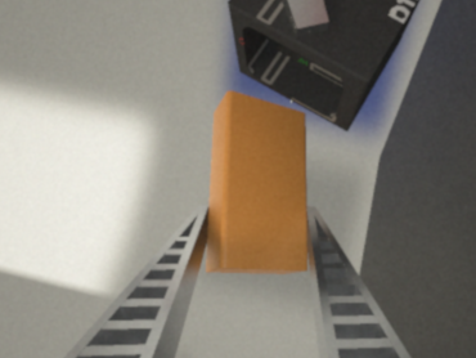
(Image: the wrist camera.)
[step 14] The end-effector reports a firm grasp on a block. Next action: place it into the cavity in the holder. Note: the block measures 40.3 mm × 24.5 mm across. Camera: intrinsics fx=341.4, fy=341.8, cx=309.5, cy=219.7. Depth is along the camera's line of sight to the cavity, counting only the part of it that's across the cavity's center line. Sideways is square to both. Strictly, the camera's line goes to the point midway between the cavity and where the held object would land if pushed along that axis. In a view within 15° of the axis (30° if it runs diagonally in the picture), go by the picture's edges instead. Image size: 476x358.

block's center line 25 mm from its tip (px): (259, 160)
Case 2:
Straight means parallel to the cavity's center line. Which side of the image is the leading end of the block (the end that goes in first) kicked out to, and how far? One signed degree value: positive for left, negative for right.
28°
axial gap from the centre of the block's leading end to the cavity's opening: 12 mm
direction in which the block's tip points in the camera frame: [-0.01, -0.98, 0.22]
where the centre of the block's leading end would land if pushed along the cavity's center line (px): (272, 95)
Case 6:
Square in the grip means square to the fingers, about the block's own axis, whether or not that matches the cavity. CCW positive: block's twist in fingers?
-26°
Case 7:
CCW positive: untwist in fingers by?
+26°
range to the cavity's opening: 16.3 cm
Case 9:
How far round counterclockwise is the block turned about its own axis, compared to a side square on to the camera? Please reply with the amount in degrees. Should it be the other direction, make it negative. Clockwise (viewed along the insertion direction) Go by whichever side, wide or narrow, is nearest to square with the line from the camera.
-22
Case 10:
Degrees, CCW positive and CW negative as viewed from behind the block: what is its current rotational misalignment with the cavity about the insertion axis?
-26°
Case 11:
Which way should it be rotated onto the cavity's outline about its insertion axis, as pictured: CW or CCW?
CCW
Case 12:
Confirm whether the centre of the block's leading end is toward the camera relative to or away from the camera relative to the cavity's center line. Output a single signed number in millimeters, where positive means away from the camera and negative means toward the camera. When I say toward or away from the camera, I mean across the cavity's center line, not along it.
25
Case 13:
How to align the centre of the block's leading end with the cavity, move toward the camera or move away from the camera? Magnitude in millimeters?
toward, 25 mm
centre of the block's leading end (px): (260, 113)
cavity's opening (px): (291, 76)
